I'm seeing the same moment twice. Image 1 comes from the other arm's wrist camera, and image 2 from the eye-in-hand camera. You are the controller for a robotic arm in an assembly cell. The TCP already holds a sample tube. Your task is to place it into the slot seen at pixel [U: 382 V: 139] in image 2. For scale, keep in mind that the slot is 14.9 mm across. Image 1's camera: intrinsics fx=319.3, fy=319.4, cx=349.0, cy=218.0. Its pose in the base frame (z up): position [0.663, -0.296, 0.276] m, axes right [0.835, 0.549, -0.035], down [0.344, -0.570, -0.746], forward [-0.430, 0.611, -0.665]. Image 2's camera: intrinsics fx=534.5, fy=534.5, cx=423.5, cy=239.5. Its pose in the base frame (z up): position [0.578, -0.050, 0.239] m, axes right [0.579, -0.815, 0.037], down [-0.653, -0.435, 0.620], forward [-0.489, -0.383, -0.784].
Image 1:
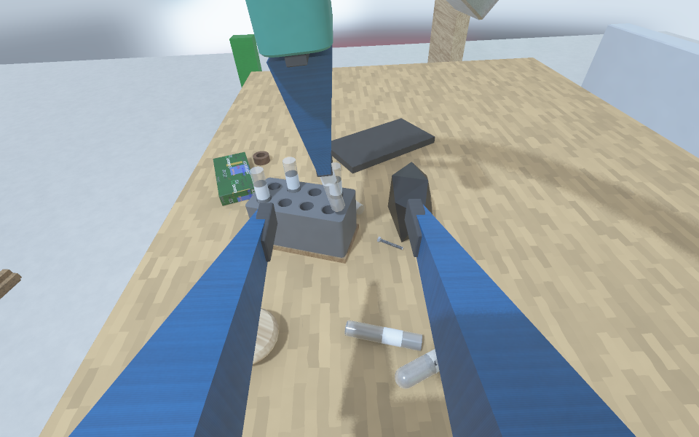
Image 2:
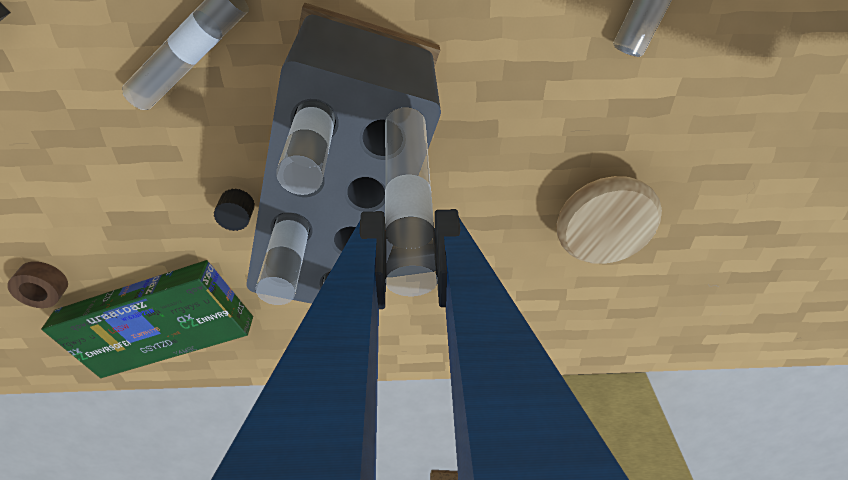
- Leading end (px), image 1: [338, 207]
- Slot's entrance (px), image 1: [328, 208]
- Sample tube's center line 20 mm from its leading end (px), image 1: [333, 192]
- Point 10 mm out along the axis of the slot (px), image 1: [328, 201]
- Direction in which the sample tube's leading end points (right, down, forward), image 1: [0.24, 0.71, 0.66]
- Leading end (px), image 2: [405, 122]
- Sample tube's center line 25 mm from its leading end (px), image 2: [407, 172]
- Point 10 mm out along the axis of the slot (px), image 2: [382, 152]
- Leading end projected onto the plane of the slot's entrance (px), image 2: [405, 112]
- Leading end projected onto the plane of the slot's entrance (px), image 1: [339, 213]
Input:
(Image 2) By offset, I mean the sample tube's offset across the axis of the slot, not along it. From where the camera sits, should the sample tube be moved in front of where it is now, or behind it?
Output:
behind
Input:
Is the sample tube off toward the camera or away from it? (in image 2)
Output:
toward
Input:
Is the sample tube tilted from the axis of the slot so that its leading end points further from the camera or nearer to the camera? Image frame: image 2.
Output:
Nearer
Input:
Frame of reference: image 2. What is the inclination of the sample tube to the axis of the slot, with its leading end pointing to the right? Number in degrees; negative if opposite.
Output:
-1
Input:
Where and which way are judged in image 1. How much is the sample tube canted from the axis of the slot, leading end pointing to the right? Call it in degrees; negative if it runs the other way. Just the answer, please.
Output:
12
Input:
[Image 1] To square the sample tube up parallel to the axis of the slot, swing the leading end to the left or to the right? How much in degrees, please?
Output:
Left, 12°
